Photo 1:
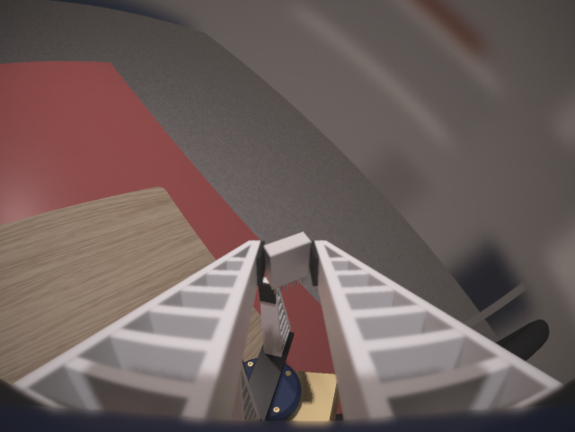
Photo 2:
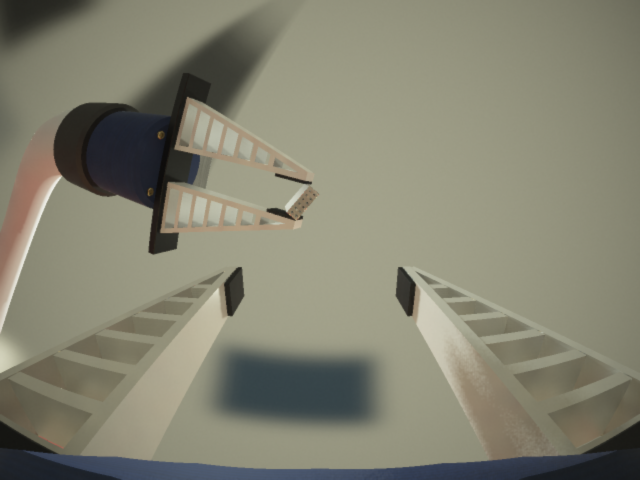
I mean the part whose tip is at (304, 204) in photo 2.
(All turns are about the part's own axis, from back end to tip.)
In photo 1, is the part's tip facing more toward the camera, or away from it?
away
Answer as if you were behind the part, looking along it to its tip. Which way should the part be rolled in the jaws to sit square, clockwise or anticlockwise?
clockwise
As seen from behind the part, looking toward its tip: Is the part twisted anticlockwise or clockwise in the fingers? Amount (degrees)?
anticlockwise, 27°
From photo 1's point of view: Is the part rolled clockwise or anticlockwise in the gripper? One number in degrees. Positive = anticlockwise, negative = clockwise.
27
